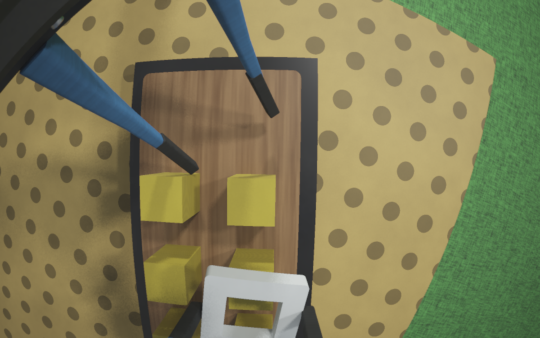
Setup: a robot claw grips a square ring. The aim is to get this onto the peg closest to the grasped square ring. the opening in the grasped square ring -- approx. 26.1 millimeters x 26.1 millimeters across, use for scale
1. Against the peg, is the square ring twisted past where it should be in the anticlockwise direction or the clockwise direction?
clockwise

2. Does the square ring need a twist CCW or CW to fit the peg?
It needs an 8.2° twist CCW.

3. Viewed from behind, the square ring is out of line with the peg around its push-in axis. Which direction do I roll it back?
Counterclockwise

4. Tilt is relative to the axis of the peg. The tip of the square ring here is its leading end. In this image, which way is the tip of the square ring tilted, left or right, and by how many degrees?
Left, 6.9 degrees

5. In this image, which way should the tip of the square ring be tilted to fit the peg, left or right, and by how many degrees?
Right, 6.9 degrees

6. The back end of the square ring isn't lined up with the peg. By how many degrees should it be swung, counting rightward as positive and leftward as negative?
-6.9°

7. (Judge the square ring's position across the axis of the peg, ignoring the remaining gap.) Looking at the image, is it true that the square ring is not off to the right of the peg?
No

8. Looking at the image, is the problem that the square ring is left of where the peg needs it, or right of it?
It's right of it.

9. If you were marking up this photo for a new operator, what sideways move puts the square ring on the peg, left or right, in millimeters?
Left, 2 mm

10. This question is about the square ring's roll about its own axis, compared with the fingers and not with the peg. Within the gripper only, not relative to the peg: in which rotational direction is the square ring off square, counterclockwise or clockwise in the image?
Clockwise

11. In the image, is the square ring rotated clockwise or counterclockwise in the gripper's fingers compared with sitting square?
clockwise

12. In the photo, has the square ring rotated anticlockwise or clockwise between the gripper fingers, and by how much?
It has rotated 8.7° clockwise between the fingers.

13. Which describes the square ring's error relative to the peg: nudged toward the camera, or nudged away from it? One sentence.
It's nudged away from the camera.

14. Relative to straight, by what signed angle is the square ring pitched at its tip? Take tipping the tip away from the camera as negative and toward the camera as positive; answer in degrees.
+10.4°

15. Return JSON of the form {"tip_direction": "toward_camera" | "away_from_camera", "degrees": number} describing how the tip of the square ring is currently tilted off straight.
{"tip_direction": "toward_camera", "degrees": 10.4}
